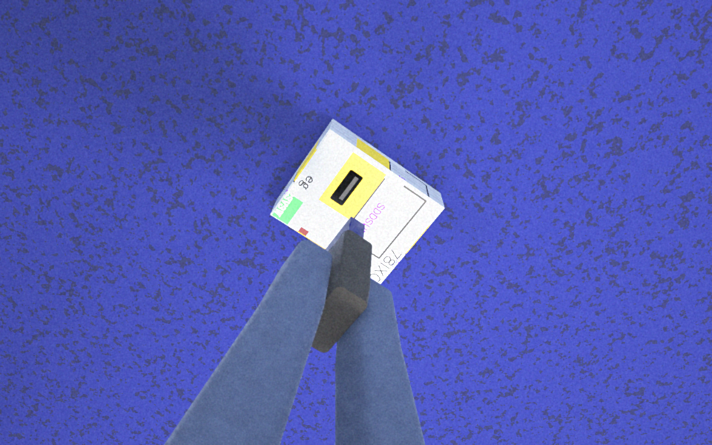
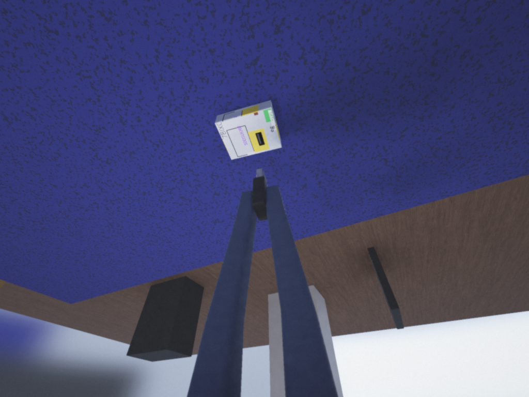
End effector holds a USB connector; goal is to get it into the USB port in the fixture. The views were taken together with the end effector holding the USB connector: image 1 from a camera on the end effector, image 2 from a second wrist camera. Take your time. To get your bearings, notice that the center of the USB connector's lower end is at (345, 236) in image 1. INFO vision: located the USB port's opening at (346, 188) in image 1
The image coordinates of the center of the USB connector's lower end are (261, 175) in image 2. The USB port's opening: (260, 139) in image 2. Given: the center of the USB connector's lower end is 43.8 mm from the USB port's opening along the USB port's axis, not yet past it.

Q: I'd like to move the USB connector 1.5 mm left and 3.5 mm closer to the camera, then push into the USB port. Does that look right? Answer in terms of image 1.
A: No. That move goes the wrong way. Move the USB connector 1.5 mm left and 3.5 mm farther from the camera. Then guide it straight in.
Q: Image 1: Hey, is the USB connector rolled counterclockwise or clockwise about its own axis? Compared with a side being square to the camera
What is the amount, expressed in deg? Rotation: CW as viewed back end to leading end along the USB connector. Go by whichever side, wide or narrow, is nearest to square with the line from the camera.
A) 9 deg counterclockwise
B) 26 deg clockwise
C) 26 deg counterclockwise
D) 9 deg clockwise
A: B
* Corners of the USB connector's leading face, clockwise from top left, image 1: (351, 215), (365, 224), (339, 257), (325, 248)
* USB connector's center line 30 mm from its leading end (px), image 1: (334, 303)
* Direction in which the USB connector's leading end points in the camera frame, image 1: [0.06, -0.44, 0.90]
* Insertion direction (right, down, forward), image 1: [0.04, -0.42, 0.91]
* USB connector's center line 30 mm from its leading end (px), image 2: (261, 204)
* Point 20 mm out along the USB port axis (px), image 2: (260, 152)
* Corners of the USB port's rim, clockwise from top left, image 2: (255, 133), (261, 131), (265, 144), (259, 146)
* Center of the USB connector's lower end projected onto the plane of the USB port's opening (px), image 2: (261, 142)
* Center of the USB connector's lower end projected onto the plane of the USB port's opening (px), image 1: (352, 178)
